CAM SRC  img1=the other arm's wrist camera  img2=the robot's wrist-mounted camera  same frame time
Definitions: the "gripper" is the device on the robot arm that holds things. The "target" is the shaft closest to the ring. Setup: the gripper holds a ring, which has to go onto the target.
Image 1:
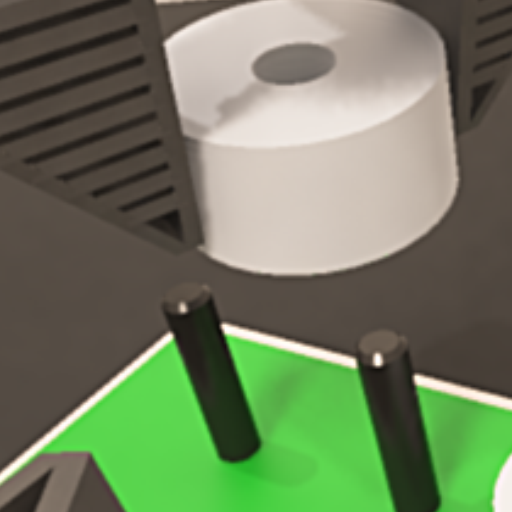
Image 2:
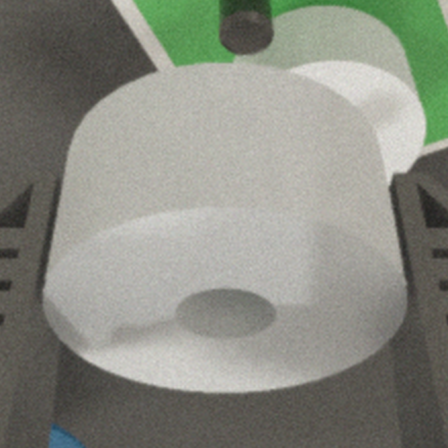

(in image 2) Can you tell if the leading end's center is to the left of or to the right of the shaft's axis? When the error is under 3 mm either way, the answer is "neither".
Left
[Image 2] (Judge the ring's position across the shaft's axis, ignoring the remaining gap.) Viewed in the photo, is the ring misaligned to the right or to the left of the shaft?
Left
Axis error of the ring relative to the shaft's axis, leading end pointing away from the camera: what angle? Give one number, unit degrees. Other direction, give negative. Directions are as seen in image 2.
-7
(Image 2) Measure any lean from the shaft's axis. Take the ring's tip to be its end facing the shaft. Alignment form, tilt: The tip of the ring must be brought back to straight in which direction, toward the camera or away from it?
The tip must be brought back 7° away from the camera.
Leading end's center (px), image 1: [319, 188]
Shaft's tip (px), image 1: [378, 342]
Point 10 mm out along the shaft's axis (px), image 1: [367, 295]
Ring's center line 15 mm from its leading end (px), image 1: [302, 102]
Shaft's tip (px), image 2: [246, 38]
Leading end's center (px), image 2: [225, 173]
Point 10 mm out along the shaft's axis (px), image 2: [248, 74]
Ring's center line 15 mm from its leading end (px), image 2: [225, 268]
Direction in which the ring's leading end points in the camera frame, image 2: [0.00, -0.71, 0.70]
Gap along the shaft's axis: 32.1 mm
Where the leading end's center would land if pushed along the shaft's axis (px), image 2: [224, 39]
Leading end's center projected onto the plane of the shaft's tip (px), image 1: [361, 352]
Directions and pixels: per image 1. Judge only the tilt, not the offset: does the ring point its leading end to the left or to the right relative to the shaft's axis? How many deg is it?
2 deg left
